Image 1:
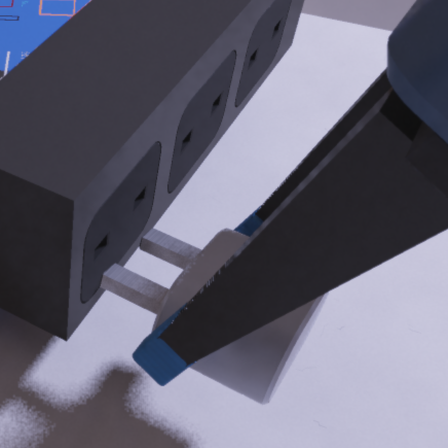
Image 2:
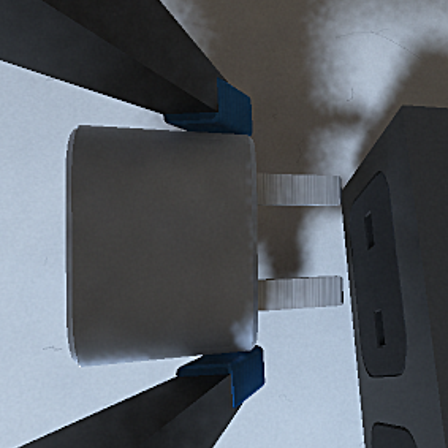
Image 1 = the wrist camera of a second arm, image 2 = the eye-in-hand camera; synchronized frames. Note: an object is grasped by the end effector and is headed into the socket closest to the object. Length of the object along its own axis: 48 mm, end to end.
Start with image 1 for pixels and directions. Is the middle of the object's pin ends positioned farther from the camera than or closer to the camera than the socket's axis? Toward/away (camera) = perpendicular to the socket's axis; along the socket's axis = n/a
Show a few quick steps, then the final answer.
Image 1: leading end at (126, 255), socket at (121, 222)
Image 2: leading end at (340, 240), socket at (374, 278)
Let g be the gap along the axis, d the offset away from image 1's camera, and s the offset downward in image 1
s ≈ 7.4 mm
In image 1 it looks 4.5 mm out along the axis: 0.96 g + 0.29 d - 0.01 s = 4.5
In image 2 it looks -8.9 mm across the axis (down is positive): 0.78 d - 0.63 s = -8.9
Solving: g = 6.4 mm, d = -5.4 mm
Answer: closer
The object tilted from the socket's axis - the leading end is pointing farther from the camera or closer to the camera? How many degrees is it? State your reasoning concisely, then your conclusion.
If it were straight, the object would be seen about 75° from end-on
It's seen about 74° from end-on
Its rear end leans 75 - 74 = 1° closer to the camera, so its leading end points farther from the camera
Answer: farther, 1 degree
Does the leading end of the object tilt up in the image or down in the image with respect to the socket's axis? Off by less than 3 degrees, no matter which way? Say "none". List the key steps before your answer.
Leading end at (126, 255)
30 mm back along its center line: (231, 304)
If it were straight, that would be at (232, 303)
The difference has a component of 2.1 px down in the image
At about 4.05 px/mm, that's 2.1 / 4.05 = 0.5 mm
Its rear end leans asin(0.5 / 30) = 1° that way, so its leading end points up in the image
Answer: none
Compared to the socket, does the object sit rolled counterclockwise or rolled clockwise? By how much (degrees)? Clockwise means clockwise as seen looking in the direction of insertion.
clockwise, 13 degrees
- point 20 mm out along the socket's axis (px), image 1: (189, 251)
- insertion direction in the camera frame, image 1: [-0.84, -0.40, 0.36]
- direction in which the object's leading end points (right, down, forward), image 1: [-0.83, -0.42, 0.38]
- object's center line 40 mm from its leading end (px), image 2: (131, 244)
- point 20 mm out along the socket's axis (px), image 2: (280, 285)
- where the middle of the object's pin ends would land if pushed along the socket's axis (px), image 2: (368, 239)
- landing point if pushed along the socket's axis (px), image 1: (104, 245)
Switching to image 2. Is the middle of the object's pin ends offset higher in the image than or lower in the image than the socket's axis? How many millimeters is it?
higher, 8.8 mm
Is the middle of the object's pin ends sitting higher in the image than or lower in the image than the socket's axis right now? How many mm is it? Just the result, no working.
higher, 8.8 mm
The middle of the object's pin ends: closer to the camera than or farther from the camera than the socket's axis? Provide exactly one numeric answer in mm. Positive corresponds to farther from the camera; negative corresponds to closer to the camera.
2.7
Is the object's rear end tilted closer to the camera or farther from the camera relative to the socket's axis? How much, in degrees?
0 degrees
